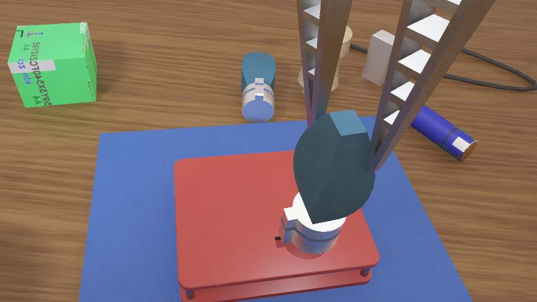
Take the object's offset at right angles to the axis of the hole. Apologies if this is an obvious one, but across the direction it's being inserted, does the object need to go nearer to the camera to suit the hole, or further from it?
further
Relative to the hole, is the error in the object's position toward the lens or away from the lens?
Toward the lens
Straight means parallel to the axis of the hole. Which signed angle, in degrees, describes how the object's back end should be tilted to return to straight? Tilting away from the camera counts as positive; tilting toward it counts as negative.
+2°
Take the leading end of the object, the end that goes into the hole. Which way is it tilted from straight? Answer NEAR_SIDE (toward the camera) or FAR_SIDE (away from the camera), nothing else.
FAR_SIDE
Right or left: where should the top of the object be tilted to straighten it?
left
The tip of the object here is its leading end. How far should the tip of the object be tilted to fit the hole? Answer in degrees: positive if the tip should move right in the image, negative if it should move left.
+2°
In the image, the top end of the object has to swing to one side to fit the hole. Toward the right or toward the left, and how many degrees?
Toward the left, 2°
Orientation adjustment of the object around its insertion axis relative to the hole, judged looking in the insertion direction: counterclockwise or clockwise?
clockwise
